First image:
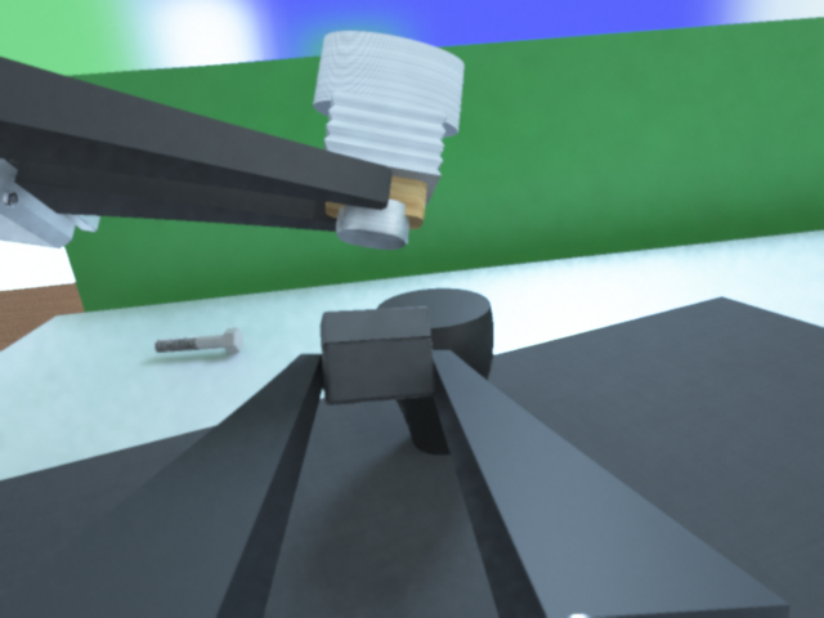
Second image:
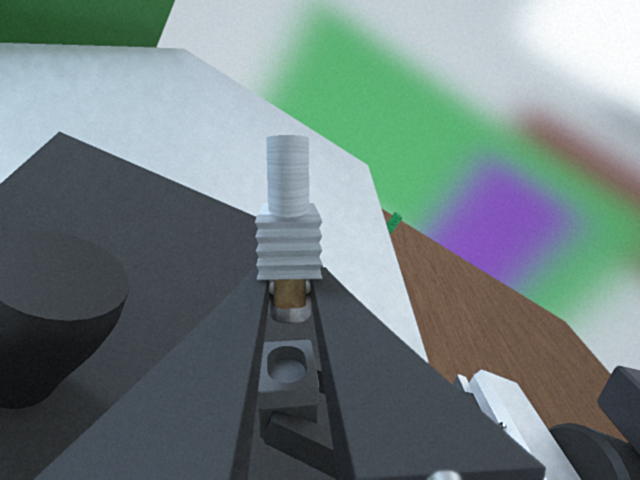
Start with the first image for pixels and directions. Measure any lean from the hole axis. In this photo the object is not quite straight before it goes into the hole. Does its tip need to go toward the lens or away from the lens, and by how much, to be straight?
Away from the lens, 1.6°
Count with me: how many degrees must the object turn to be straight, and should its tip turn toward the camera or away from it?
1.6 degrees, away from the camera.
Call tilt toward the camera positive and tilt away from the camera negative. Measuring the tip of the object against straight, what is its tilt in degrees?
+1.6°
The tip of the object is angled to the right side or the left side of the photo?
It is angled to the left side.
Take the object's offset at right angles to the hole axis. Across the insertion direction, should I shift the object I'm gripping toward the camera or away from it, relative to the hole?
I should shift it away from the camera.
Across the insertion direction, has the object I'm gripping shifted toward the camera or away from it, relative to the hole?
It has shifted toward the camera.
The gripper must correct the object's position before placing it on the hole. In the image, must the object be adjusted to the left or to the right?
To the left
